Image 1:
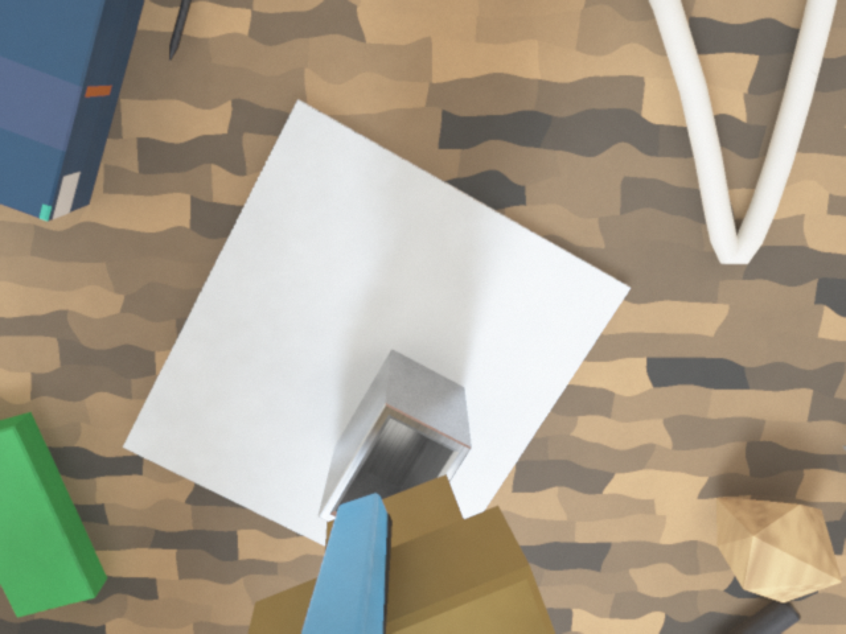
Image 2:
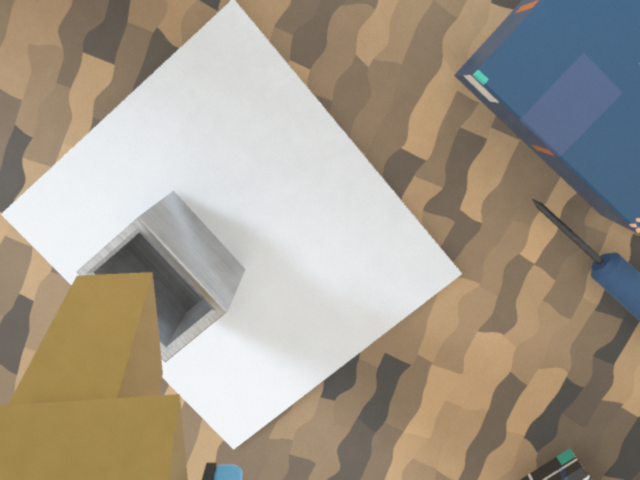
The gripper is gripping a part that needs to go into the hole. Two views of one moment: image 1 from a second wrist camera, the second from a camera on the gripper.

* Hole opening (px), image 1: (393, 483)
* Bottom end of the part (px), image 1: (400, 532)
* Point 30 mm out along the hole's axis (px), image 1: (387, 556)
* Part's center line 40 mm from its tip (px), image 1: (416, 625)
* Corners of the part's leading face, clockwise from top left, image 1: (326, 521), (446, 474), (473, 543), (355, 590)
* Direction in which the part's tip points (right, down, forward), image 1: [-0.09, -0.11, 0.99]
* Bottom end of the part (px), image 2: (121, 326)
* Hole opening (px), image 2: (151, 292)
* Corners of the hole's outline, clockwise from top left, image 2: (91, 273), (138, 232), (211, 310), (165, 348)
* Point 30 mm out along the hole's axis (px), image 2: (113, 339)
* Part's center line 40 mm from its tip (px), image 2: (81, 448)
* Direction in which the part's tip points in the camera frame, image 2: [-0.12, -0.38, 0.92]
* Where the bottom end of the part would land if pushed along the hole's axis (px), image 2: (144, 298)
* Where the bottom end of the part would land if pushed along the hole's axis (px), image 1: (403, 488)
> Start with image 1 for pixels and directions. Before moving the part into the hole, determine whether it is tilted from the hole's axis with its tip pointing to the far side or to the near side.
Far side
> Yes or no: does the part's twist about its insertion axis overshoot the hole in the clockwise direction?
Yes
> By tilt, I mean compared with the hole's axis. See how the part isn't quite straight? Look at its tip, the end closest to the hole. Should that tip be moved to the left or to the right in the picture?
Right
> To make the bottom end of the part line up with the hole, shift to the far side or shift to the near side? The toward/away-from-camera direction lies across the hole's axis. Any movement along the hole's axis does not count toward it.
Near side
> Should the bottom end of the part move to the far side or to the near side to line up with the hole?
Near side
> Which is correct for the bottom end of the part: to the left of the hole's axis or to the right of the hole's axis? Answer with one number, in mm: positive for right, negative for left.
2.3
